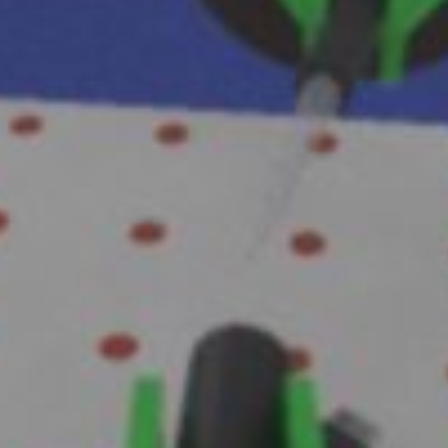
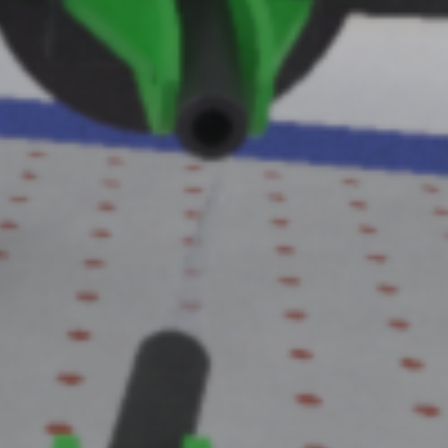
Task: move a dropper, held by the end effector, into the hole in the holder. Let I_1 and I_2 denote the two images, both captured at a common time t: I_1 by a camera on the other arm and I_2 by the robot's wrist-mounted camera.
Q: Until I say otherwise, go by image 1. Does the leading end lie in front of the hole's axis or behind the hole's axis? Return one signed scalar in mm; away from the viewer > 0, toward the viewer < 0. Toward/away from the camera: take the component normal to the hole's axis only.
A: -1.2
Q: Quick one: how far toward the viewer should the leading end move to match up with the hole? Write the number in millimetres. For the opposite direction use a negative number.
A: -1.2
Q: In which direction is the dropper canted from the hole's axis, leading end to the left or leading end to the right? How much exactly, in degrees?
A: 9° left
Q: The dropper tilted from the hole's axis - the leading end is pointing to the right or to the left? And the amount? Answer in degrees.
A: 9° left
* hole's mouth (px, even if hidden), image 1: [240, 364]
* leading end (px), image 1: [252, 256]
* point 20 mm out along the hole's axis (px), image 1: [253, 262]
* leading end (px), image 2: [219, 181]
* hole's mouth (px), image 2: [212, 128]
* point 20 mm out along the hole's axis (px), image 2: [217, 192]
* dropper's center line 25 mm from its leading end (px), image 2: [195, 272]
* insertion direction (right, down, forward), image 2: [0.01, -0.60, 0.80]
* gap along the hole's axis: 19.2 mm
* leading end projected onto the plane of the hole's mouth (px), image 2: [214, 120]
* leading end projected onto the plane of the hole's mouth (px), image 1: [239, 354]
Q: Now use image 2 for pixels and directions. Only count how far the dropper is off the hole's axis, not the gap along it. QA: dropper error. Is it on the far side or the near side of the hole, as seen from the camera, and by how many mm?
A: Near side, 1.2 mm
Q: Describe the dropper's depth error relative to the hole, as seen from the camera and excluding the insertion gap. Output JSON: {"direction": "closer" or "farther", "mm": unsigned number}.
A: {"direction": "closer", "mm": 1.2}
